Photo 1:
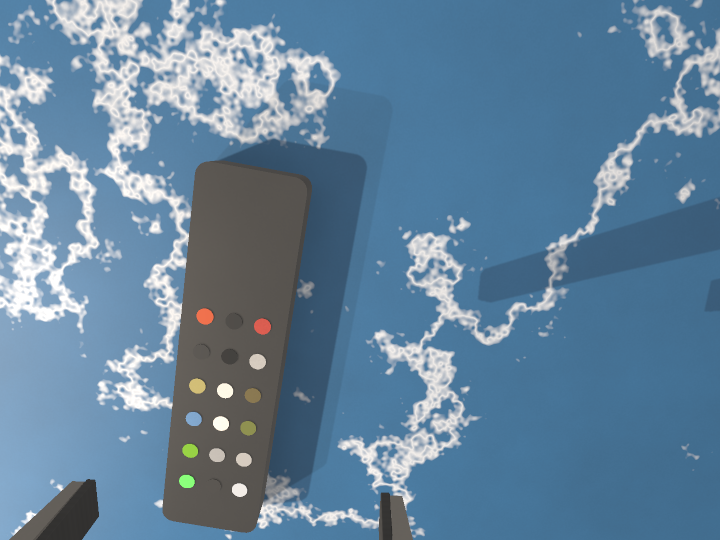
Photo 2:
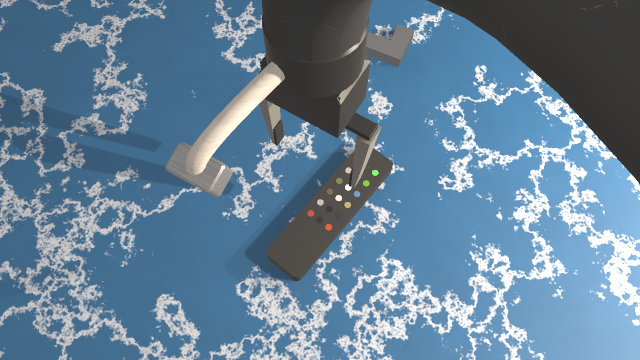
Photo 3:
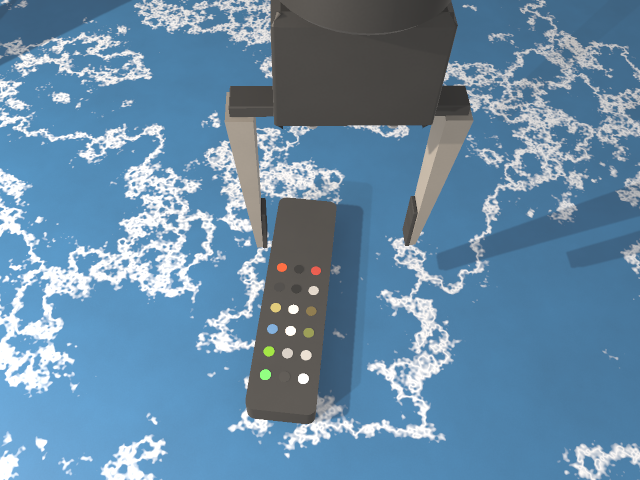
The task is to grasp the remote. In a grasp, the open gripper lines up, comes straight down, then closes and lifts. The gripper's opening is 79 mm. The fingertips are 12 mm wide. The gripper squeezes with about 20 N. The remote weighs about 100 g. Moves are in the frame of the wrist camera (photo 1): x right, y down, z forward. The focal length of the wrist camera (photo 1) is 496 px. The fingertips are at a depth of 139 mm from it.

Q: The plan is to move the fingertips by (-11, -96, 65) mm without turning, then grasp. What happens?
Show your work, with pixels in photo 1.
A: Open fingertips: (155, 192) and (347, 200)
Their height above the table: 6 mm
Way in: clear.
The fingers overlap it by 11 mm from their tips.
Width at the pads: 45 mm
Once gripped, the pads press on it head-on.
Weight: about 100 g
Center of mass: (233, 356), 71 mm horizontally from the middle of where it's gripped
The pads can hold that.
Answer: It's held firmly, and lifts cleanly.

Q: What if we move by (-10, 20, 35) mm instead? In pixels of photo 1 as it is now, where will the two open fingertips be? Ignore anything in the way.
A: (123, 508) and (348, 518)

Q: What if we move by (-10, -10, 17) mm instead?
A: (93, 440) and (345, 451)
